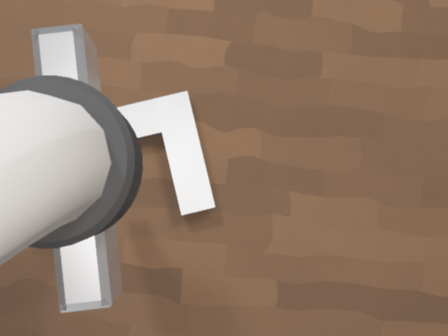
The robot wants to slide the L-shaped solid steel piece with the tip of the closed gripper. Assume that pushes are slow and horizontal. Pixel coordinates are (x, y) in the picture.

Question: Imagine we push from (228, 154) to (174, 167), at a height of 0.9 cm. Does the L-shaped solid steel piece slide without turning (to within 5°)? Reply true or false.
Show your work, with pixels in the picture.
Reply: In the picture, it goes mostly left.
The center of mass is at (171, 144).
The push's line passes below the center of mass.
Pushing left, below the center of mass, turns it clockwise.
Answer: false
